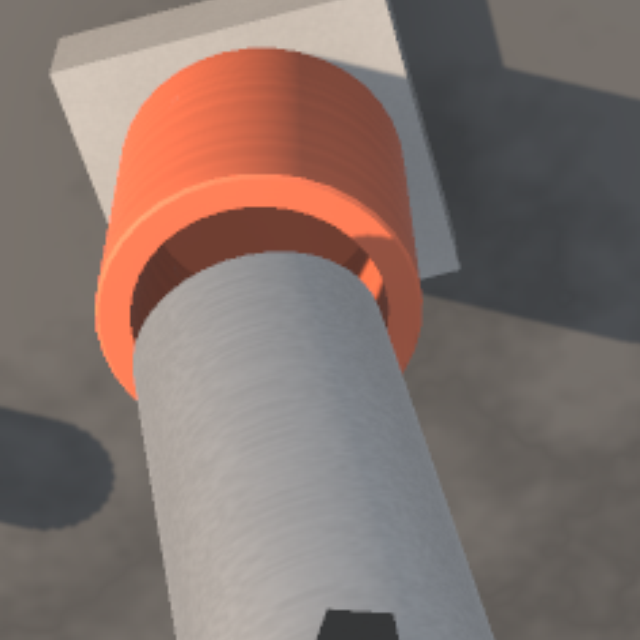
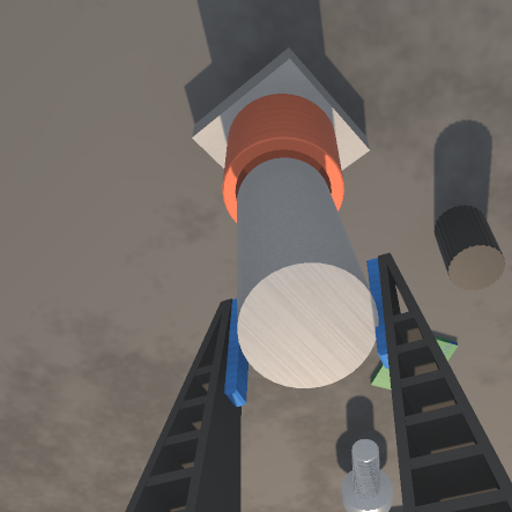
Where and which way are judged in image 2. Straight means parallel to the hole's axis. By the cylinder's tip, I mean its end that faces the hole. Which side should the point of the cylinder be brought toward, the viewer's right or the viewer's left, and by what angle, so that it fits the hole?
The viewer's right, 3.1°

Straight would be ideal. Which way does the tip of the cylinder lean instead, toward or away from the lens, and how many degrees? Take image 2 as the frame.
Away from the lens, 13.1°

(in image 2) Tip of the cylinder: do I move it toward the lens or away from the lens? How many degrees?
Toward the lens, 13.1°

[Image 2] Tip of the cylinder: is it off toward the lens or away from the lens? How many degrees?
Away from the lens, 13.1°
